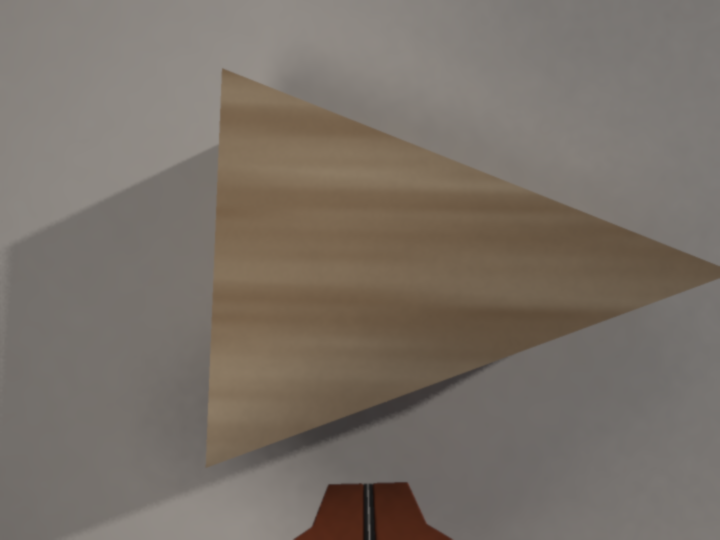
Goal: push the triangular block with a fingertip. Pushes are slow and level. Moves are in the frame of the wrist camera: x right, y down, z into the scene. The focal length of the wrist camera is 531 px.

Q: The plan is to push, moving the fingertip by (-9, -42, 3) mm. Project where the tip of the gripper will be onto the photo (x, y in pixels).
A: (316, 289)

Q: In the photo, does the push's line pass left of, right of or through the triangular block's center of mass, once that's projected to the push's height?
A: Left of it

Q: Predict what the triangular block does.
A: It slides, and turns clockwise by about 35° (seen from above).
